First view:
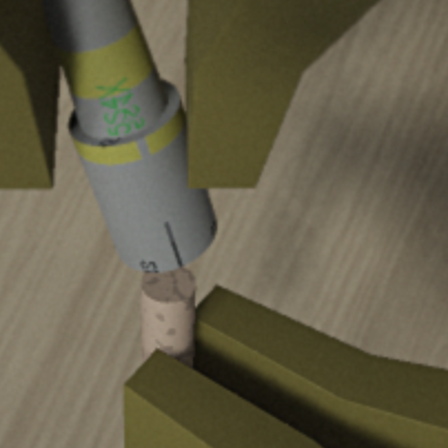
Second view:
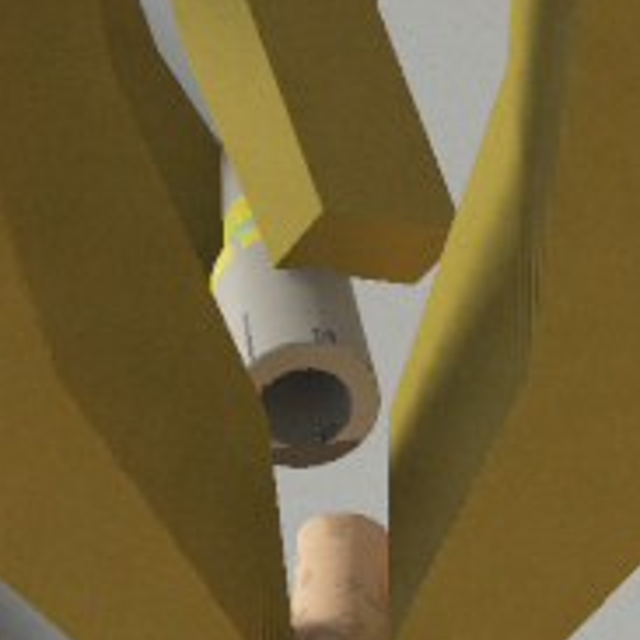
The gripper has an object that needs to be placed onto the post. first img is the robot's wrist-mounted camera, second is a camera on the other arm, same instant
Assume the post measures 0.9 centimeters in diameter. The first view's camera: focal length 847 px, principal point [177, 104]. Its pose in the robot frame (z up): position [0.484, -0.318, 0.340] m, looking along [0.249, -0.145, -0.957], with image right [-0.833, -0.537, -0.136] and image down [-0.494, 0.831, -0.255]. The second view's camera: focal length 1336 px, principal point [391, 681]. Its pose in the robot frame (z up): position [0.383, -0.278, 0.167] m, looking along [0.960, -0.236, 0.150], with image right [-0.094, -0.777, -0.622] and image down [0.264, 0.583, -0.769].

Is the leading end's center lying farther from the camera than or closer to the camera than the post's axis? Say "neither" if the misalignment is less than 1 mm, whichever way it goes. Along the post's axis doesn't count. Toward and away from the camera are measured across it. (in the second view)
closer
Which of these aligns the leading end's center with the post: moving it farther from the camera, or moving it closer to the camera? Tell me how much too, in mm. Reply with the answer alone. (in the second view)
farther, 2.3 mm
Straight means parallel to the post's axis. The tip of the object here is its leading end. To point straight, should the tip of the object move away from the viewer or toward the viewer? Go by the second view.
away
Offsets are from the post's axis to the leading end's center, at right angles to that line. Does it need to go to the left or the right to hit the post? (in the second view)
right
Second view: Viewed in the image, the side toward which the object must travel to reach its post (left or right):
Right
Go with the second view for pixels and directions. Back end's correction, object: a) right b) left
a
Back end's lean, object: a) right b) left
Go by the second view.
b
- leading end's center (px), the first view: [166, 234]
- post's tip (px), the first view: [168, 282]
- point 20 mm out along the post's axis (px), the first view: [169, 186]
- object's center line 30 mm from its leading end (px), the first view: [109, 68]
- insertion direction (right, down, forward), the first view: [-0.01, 0.84, 0.55]
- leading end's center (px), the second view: [305, 408]
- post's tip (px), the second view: [343, 540]
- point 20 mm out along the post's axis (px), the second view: [347, 387]
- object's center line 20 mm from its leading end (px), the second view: [283, 301]
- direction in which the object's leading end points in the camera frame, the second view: [0.16, 0.73, -0.66]
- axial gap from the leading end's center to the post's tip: 14.7 mm
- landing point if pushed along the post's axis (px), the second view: [300, 524]
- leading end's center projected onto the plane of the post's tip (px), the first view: [166, 304]
